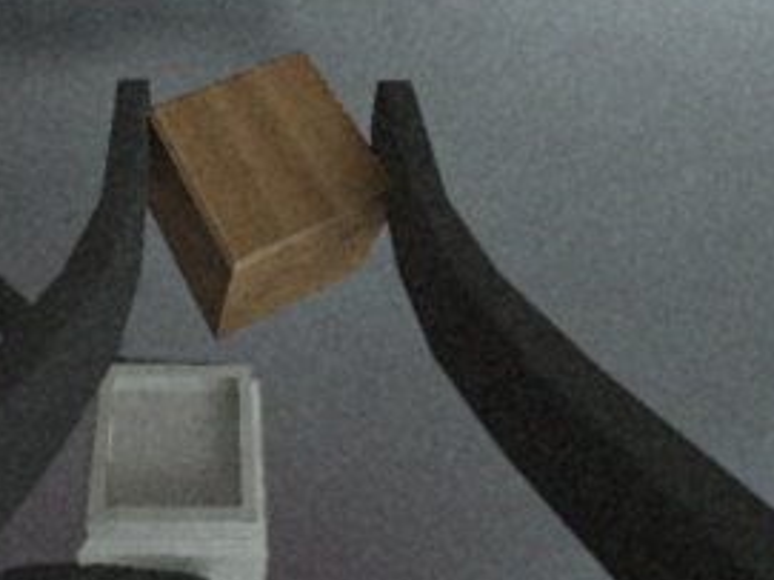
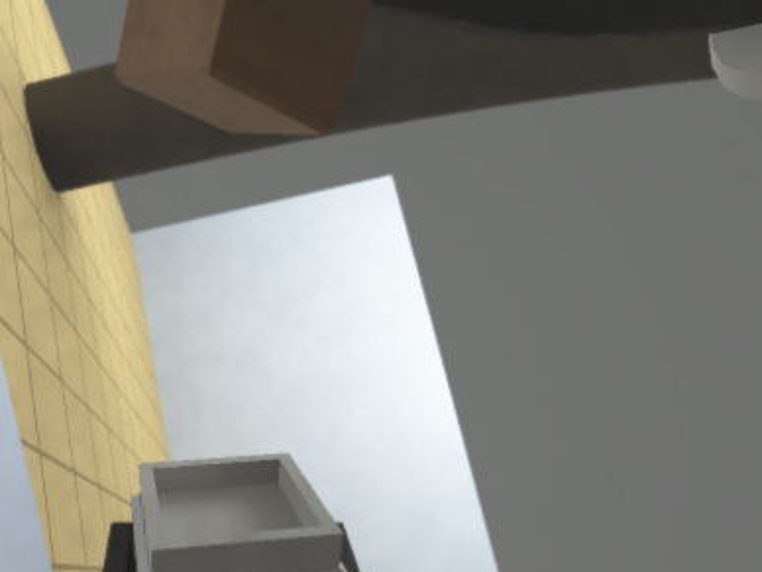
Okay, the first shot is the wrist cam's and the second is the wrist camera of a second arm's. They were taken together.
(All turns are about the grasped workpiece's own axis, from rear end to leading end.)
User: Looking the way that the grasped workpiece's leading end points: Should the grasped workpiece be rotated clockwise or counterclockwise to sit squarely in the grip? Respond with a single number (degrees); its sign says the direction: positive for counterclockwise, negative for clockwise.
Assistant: -27
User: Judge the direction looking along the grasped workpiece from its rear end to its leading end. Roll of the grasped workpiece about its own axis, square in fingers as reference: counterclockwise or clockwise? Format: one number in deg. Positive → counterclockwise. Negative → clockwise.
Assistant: 27
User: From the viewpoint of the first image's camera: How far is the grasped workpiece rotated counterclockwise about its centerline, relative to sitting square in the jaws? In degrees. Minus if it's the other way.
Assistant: 27
